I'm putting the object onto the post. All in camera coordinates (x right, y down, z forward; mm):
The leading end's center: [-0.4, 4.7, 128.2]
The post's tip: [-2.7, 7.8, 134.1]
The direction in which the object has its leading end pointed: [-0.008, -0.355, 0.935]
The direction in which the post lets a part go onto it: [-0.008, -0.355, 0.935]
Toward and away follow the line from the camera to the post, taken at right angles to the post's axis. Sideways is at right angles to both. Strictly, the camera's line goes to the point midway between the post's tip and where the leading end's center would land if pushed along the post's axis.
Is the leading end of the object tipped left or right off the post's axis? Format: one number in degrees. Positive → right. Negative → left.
0
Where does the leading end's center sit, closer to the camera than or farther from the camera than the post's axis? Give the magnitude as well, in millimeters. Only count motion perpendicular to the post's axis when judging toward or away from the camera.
5.1 mm closer
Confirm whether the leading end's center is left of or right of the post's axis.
Right
